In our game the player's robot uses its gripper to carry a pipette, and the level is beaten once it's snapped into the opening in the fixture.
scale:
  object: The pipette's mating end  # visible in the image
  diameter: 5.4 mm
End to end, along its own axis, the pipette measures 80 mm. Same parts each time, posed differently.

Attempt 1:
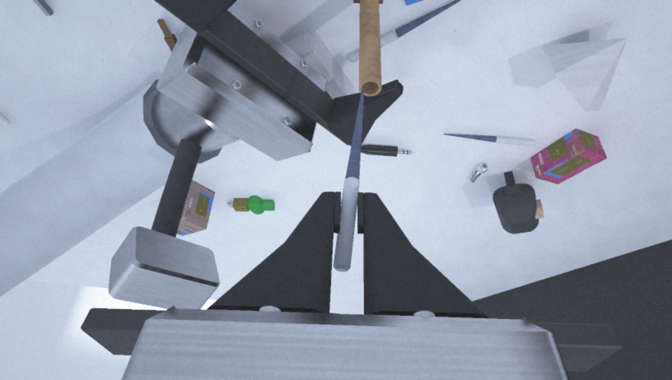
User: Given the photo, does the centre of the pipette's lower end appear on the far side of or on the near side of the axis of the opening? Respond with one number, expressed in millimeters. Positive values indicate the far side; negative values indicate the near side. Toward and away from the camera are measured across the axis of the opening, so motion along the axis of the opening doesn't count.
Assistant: -0.3
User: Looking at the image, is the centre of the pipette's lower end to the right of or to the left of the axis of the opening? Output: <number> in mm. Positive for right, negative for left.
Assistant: -3.1
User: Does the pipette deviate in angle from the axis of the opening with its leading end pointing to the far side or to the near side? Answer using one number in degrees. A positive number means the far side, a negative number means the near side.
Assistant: -2
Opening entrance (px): (370, 88)
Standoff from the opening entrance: 1.2 mm

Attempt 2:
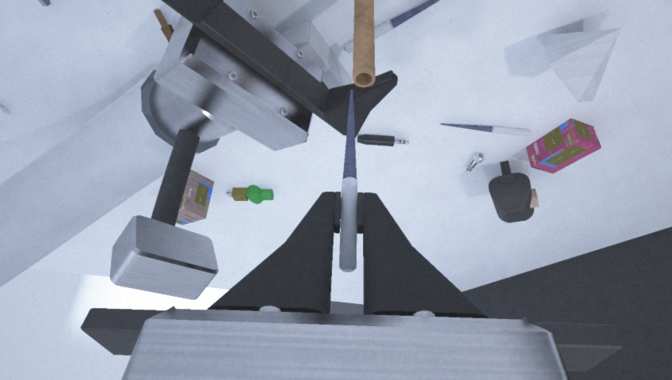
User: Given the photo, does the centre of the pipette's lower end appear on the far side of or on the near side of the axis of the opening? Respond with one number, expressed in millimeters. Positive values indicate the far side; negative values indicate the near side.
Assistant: 0.3
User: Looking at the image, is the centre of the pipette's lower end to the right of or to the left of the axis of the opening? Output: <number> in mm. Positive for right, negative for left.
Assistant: -5.2
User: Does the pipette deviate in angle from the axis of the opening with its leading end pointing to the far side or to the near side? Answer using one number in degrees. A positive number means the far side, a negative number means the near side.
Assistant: 0
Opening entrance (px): (363, 79)
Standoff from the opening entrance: 6.2 mm

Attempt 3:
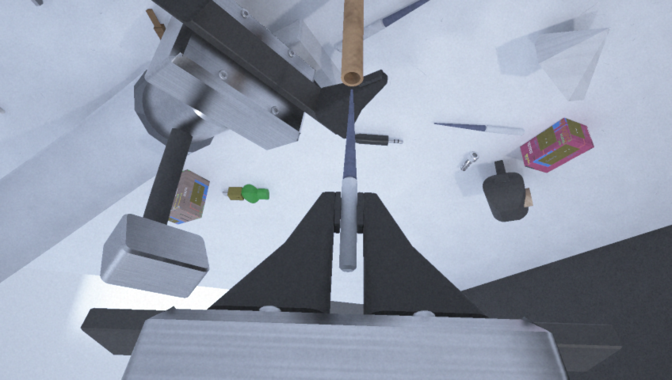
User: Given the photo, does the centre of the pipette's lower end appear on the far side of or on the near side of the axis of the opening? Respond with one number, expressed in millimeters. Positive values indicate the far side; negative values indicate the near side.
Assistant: 0.0
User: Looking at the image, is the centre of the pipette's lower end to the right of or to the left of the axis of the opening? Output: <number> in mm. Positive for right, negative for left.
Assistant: 0.0
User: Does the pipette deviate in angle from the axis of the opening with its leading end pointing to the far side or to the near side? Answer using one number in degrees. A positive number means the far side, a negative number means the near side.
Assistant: 0
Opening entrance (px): (352, 78)
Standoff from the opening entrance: 7.0 mm
